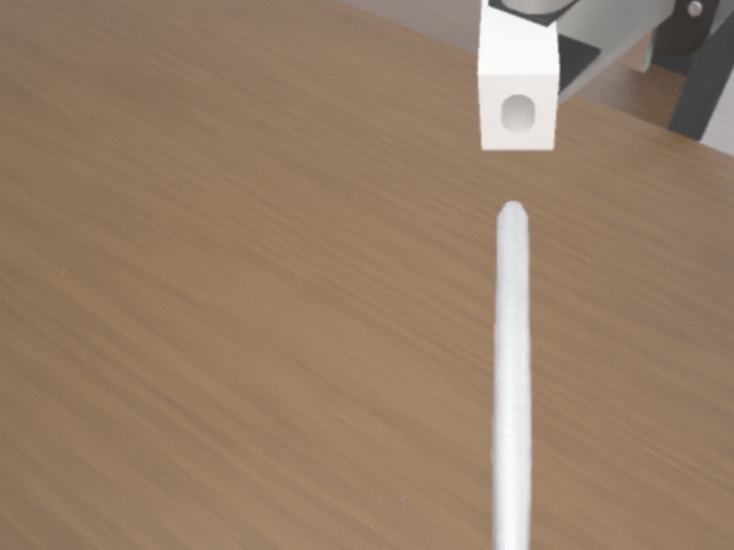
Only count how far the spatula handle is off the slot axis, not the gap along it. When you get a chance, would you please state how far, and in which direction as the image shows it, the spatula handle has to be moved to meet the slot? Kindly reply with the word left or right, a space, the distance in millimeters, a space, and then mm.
right 1.2 mm
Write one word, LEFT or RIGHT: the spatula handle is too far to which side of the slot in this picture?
LEFT
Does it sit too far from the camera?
No.
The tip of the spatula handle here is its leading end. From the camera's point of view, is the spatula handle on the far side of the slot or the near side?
The near side
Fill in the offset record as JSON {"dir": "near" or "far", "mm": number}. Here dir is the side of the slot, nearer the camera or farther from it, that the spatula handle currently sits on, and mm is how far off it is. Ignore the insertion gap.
{"dir": "near", "mm": 2.7}
